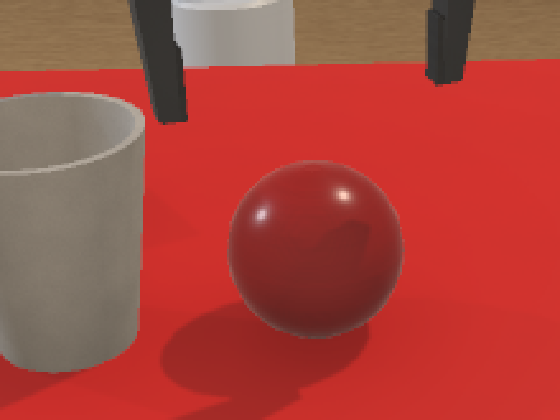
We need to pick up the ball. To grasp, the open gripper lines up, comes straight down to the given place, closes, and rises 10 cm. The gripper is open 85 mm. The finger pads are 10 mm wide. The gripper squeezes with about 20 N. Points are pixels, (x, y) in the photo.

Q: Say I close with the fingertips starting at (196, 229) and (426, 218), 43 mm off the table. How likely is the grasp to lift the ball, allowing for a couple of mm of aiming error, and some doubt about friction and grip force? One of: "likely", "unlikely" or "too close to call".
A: too close to call
